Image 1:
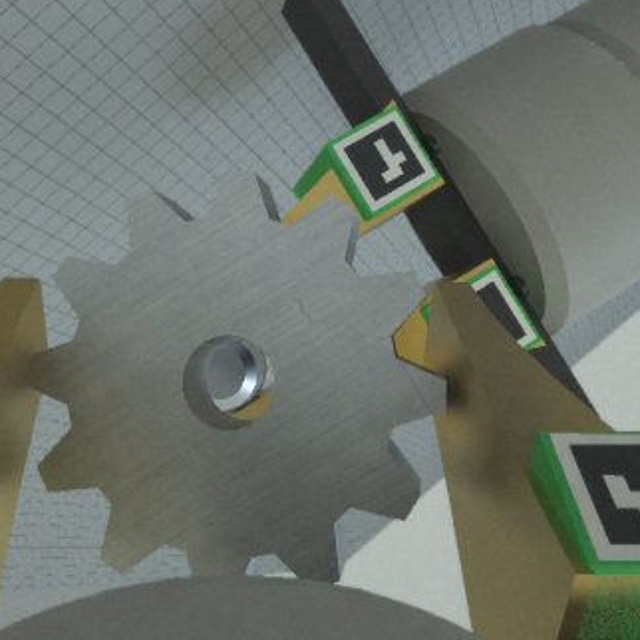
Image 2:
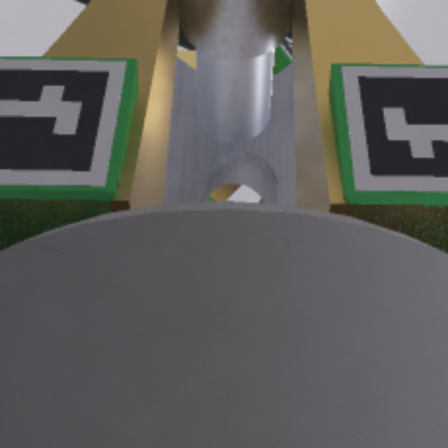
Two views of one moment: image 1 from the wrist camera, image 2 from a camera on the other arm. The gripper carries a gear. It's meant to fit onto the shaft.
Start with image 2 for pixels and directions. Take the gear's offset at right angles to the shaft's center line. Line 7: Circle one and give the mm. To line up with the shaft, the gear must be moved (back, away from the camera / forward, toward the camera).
Back, away from the camera, 3.8 mm

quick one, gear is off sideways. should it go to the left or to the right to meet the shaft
to the left

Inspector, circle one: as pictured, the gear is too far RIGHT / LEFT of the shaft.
Right

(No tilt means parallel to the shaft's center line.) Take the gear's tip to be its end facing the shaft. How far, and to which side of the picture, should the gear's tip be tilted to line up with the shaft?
5° to the left

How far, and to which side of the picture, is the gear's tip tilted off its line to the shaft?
5° to the right

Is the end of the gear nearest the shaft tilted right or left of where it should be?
right

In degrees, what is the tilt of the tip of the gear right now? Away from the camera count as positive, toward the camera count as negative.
-10°

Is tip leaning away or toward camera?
toward

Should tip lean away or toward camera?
away
